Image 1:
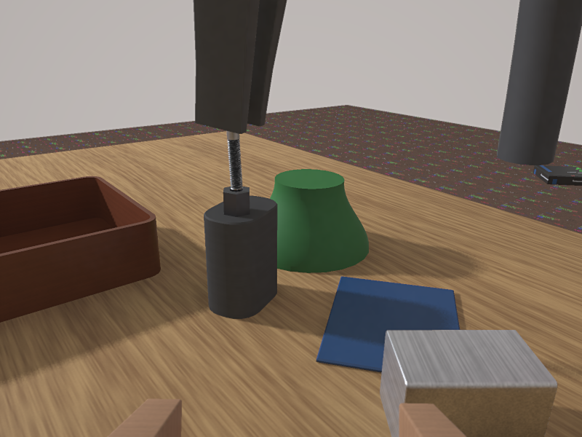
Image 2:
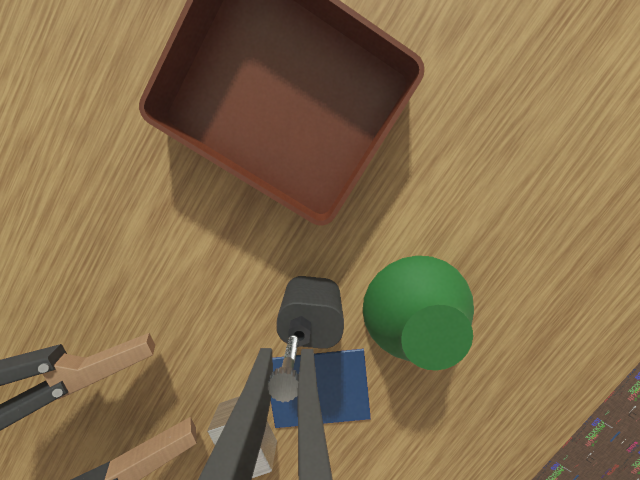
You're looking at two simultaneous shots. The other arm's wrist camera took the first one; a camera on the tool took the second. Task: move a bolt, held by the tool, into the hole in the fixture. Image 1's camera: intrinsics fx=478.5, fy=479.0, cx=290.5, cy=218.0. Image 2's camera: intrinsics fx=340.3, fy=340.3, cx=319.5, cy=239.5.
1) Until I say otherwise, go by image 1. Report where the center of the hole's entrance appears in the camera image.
[236, 189]

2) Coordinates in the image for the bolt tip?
[236, 188]

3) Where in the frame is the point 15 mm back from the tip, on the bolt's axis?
[234, 150]

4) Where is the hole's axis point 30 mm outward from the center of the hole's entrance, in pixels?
[234, 114]

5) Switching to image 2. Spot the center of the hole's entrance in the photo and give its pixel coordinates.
[299, 335]

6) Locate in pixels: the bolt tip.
[293, 340]

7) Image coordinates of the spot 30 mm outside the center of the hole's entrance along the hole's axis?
[294, 372]

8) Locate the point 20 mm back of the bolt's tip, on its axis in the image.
[288, 362]

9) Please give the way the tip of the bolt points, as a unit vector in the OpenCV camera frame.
[0.02, -0.17, 0.99]

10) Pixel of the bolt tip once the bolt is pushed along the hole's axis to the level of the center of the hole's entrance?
[293, 338]

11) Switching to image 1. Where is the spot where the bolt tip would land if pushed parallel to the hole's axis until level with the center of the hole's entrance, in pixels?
[236, 192]

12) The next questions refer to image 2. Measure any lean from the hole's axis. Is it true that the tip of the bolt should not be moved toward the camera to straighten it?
No

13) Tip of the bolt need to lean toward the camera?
Yes

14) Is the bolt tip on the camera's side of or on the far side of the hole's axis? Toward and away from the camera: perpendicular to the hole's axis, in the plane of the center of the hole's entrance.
far side

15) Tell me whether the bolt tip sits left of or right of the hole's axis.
left

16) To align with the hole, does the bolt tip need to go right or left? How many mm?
2.4 mm right

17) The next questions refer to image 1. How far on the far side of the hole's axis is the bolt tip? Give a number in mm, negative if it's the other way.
-3.1

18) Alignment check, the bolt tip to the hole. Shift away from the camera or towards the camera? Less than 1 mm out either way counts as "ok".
away
